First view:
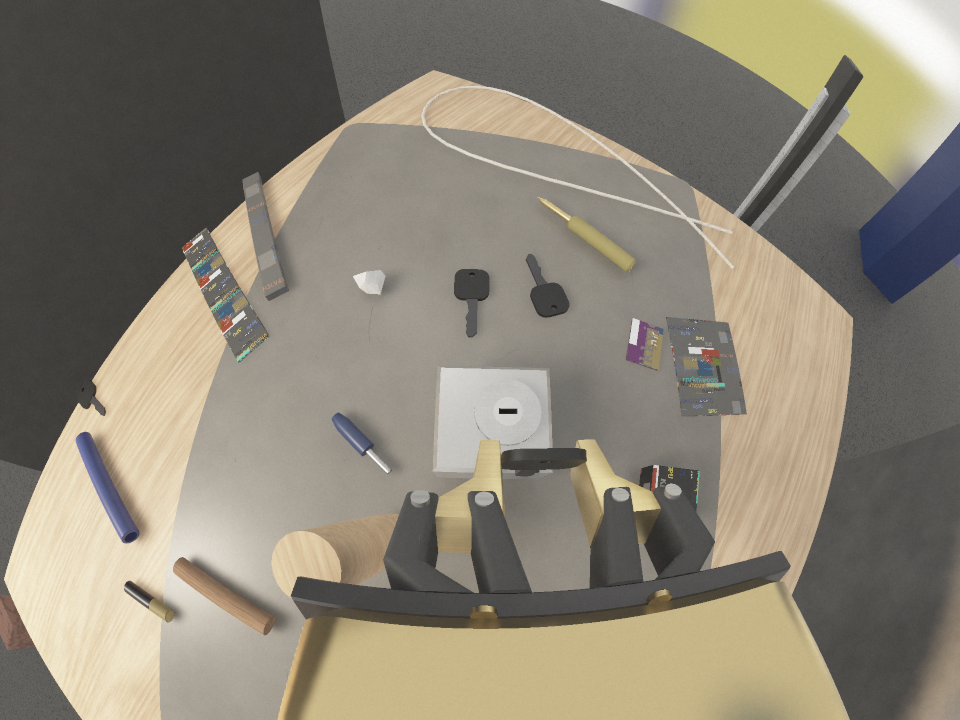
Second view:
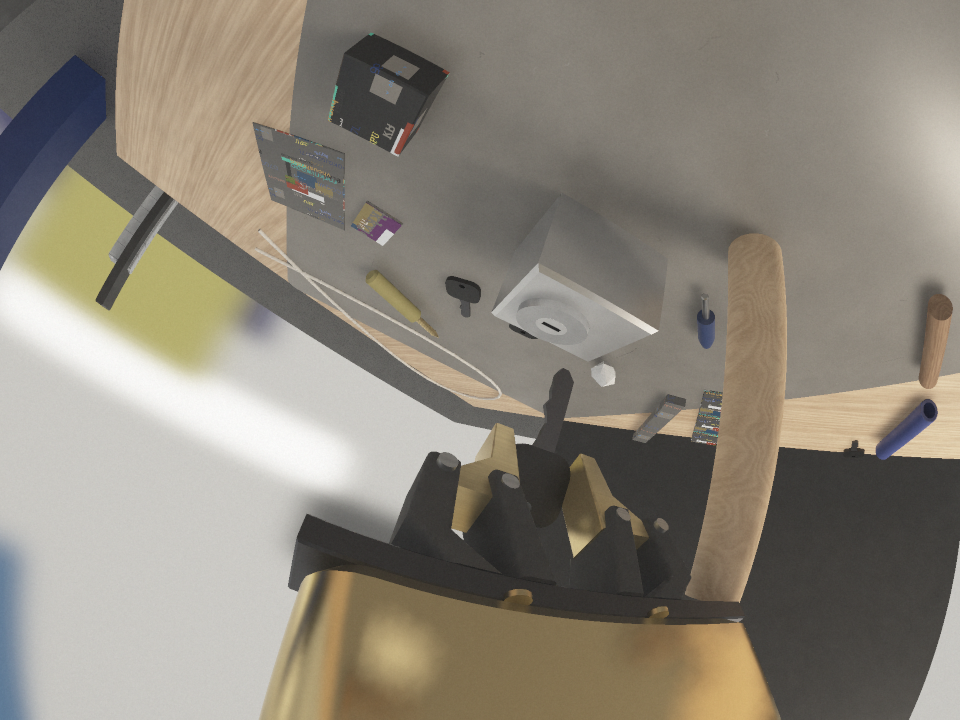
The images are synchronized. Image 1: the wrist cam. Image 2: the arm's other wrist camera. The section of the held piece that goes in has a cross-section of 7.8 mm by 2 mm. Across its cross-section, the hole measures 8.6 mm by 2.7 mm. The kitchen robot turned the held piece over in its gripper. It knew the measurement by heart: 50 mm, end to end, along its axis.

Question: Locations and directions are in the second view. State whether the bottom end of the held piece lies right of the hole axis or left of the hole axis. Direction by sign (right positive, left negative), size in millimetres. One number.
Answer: 9
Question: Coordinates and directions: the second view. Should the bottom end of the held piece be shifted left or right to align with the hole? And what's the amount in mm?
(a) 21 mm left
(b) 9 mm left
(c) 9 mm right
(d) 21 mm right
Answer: b
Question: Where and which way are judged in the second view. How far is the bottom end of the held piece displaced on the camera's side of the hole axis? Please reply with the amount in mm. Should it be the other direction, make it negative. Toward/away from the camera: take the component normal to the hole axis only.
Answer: 30
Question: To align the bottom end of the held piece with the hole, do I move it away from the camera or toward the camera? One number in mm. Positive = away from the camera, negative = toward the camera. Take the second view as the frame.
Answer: 30
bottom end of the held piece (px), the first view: (524,473)
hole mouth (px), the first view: (508,411)
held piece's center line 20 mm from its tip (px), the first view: (532,467)
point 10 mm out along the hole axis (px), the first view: (510,405)
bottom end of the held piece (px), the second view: (564,369)
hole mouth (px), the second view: (551,326)
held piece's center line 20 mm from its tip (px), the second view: (547,429)
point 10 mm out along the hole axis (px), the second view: (544,347)
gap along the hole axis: 29 mm
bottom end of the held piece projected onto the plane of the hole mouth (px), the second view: (584,296)
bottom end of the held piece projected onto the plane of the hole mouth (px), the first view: (514,479)
